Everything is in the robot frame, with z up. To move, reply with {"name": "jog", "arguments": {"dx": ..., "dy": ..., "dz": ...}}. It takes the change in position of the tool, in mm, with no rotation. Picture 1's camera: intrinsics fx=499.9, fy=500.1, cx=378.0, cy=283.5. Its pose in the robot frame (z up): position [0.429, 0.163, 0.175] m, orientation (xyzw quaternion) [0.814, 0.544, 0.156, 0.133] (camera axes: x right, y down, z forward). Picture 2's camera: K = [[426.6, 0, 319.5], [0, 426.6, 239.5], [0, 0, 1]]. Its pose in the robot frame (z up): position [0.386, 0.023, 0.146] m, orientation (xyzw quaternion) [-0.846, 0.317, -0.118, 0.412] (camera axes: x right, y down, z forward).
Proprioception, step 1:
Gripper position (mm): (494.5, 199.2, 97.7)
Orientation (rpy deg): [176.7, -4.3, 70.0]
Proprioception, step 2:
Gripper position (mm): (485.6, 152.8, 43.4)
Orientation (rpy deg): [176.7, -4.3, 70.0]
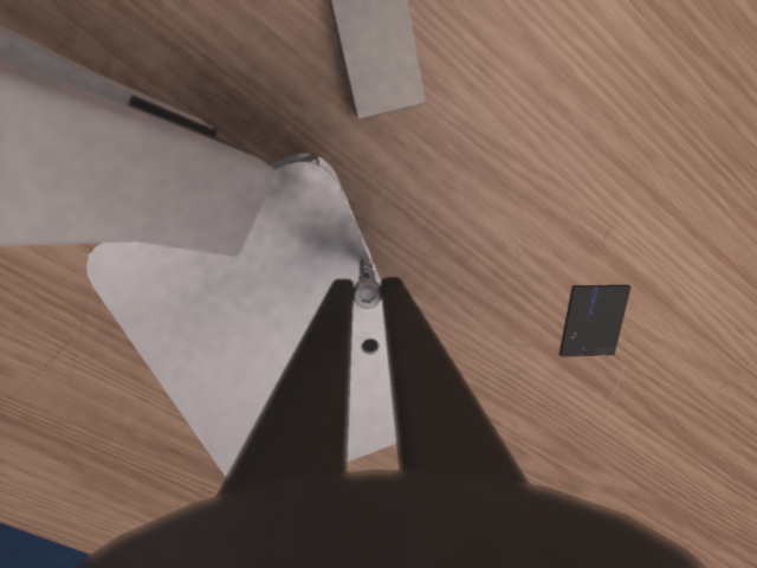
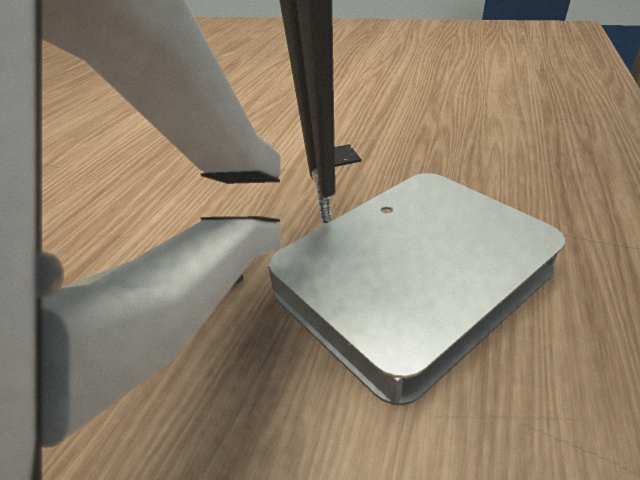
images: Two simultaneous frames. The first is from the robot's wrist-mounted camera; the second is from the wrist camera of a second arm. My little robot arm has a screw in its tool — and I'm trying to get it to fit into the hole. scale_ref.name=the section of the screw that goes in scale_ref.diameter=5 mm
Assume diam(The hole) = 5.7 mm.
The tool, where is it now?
(485.6, 152.8, 43.4)

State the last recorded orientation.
[176.7, -4.3, 70.0]

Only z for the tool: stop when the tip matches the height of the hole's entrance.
{"name": "jog", "arguments": {"dx": 0.0, "dy": 0.0, "dz": -3.7}}
